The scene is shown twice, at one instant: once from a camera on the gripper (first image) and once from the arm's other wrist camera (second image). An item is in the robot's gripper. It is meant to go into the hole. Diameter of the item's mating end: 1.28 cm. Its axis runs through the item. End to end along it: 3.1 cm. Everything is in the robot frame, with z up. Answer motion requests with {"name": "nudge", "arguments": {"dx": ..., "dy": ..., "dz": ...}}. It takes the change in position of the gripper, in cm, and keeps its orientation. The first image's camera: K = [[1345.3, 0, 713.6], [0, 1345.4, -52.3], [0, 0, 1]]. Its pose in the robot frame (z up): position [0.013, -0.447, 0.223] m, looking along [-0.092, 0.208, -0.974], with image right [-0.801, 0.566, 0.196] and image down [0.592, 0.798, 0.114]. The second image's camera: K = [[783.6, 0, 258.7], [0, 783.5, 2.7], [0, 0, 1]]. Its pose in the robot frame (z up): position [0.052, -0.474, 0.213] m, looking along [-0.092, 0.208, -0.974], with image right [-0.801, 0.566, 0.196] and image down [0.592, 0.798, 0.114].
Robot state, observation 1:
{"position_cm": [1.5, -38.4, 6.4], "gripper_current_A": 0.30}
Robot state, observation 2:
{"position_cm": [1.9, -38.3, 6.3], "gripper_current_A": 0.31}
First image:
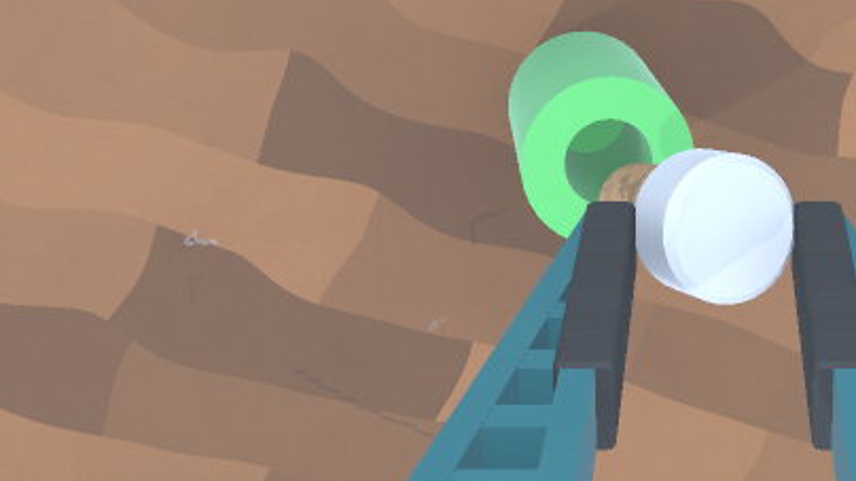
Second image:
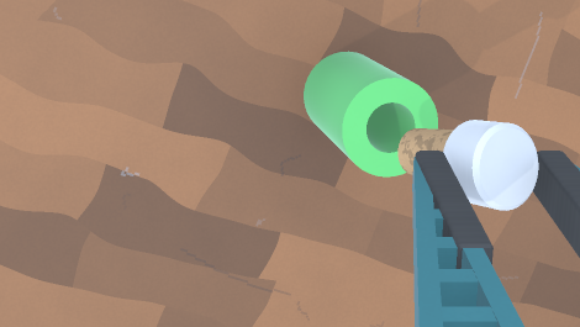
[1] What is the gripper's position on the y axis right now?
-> -38.3 cm
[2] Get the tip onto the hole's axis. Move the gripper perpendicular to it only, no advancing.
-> {"name": "nudge", "arguments": {"dx": 0.0, "dy": -0.4, "dz": 0.0}}
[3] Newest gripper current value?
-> 0.31 A
